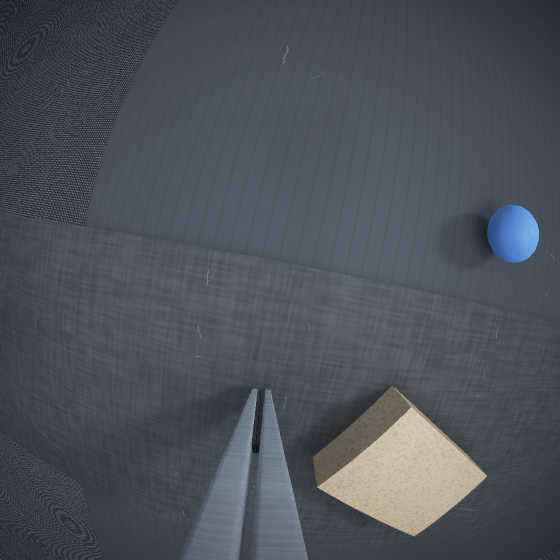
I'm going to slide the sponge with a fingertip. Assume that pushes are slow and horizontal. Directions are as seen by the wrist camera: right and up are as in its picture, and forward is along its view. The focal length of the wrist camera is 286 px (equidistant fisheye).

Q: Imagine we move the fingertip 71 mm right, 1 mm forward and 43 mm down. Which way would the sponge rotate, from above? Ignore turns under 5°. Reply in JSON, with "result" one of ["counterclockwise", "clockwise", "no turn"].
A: {"result": "no turn"}

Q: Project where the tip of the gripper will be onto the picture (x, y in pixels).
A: [381, 450]

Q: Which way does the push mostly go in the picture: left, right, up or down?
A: right

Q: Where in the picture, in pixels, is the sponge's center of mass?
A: [407, 472]

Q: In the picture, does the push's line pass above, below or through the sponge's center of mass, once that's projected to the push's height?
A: Through it
